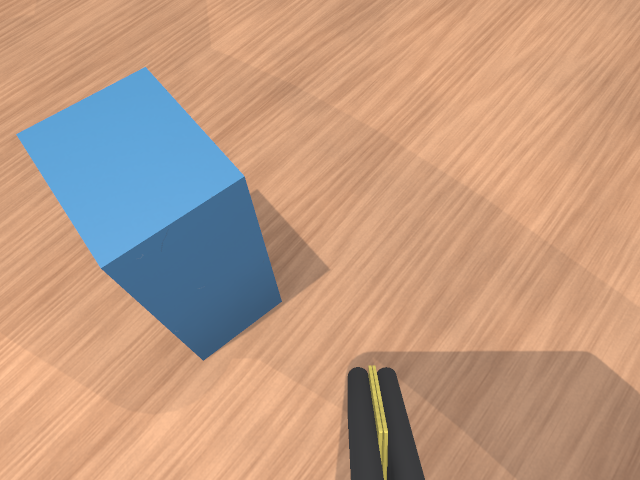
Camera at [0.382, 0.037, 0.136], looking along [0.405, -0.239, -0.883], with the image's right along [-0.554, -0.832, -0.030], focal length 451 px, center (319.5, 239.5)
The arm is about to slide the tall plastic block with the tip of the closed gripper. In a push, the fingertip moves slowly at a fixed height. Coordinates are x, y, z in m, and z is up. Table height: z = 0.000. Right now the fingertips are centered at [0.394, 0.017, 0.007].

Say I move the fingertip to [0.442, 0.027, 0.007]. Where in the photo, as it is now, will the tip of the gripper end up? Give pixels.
[252, 278]

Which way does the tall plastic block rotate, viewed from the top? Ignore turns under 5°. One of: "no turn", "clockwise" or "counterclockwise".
counterclockwise

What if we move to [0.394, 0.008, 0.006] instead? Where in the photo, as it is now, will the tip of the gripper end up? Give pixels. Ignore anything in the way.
[397, 375]

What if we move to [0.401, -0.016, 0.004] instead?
[443, 312]

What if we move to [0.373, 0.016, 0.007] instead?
[423, 463]

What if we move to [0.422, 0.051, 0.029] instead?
[192, 360]
